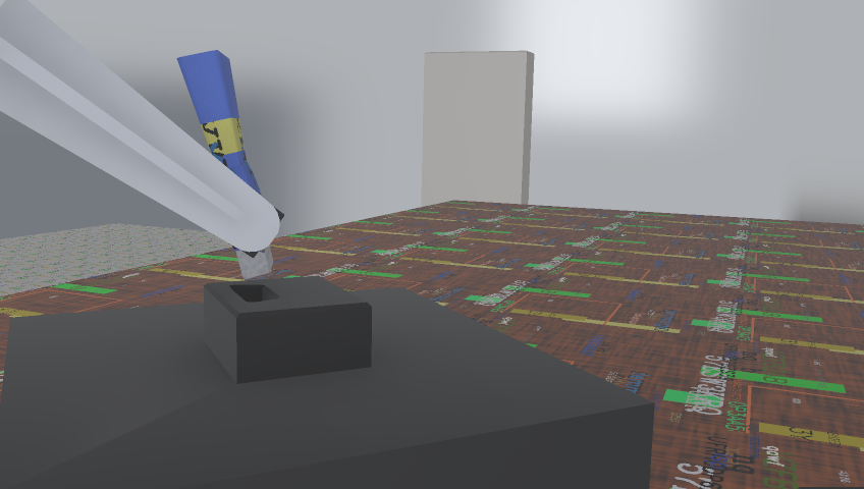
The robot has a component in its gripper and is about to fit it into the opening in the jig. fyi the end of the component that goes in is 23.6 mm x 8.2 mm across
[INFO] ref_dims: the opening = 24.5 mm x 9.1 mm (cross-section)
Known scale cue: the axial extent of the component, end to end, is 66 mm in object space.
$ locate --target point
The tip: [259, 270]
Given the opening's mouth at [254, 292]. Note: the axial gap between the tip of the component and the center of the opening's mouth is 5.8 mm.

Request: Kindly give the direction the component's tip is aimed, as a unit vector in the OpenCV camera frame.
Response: [0.21, 0.96, 0.17]
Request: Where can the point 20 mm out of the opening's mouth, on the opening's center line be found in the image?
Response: [254, 227]
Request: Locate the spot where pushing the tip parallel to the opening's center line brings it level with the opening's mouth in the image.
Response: [259, 288]
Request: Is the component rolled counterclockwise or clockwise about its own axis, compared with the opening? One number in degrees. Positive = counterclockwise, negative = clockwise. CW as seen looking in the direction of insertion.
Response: -19
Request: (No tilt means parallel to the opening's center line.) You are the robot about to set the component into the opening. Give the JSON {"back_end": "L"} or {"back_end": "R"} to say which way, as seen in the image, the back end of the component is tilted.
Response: {"back_end": "L"}
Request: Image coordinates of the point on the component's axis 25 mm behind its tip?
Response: [239, 192]
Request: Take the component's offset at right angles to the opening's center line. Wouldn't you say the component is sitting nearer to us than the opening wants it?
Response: No
